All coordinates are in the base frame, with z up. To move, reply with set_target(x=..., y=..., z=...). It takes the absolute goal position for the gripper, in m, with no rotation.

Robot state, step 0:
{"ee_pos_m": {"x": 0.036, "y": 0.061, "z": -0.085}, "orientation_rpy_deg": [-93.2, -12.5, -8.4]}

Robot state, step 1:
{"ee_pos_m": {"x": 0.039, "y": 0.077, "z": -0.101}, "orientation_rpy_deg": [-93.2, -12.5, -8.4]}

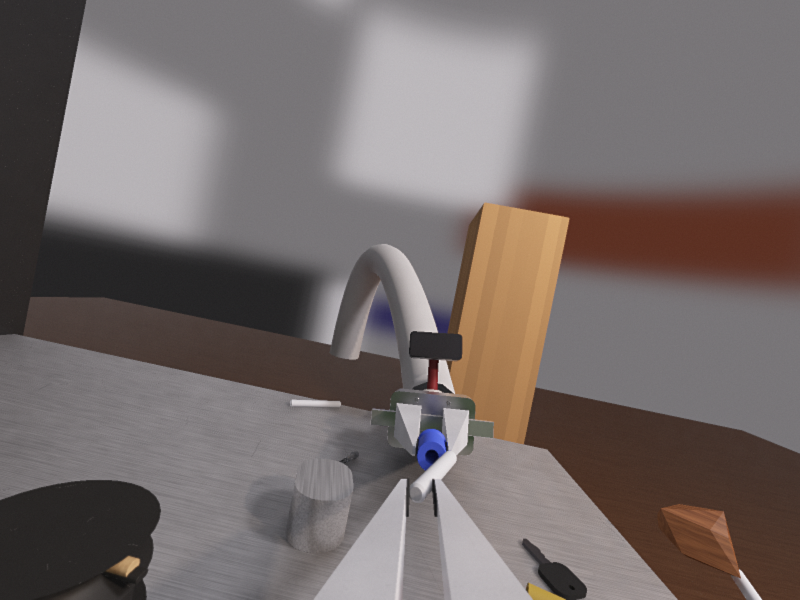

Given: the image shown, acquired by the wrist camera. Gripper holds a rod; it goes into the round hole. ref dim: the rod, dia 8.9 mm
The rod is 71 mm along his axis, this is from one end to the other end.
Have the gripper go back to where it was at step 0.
set_target(x=0.036, y=0.061, z=-0.085)
